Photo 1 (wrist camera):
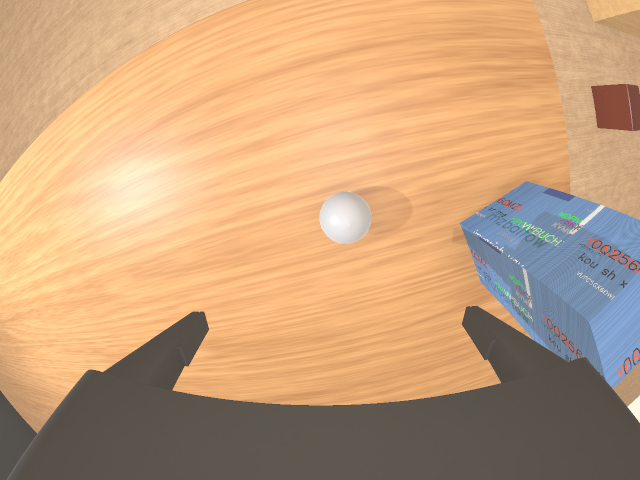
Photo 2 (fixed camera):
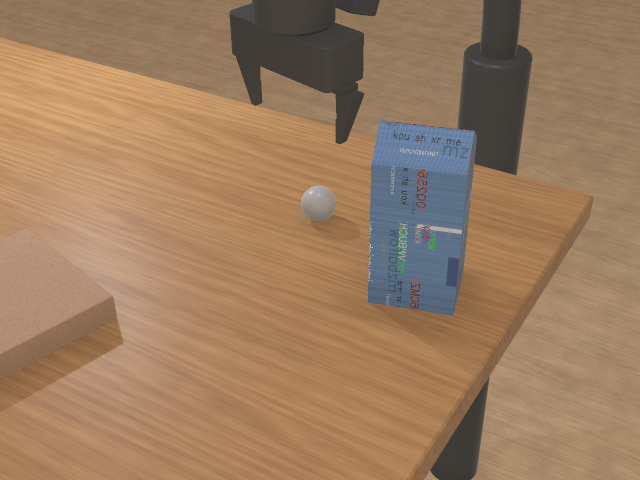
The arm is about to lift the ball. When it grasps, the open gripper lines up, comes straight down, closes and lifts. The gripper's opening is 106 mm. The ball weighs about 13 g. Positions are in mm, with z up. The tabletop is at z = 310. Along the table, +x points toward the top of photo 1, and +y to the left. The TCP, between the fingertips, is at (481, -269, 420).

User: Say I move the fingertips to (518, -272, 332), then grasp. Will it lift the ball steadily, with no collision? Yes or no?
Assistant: No

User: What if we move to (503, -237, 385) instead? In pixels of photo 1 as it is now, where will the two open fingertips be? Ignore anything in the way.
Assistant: (170, 242) and (379, 238)

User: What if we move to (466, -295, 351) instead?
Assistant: (289, 278) and (449, 273)

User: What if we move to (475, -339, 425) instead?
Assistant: (380, 346) and (572, 316)

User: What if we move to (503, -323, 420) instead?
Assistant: (339, 277) and (563, 264)

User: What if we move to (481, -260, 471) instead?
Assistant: (126, 410) and (499, 417)

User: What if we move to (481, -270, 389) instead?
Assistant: (229, 285) and (439, 281)

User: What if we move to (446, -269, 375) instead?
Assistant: (244, 325) and (420, 322)
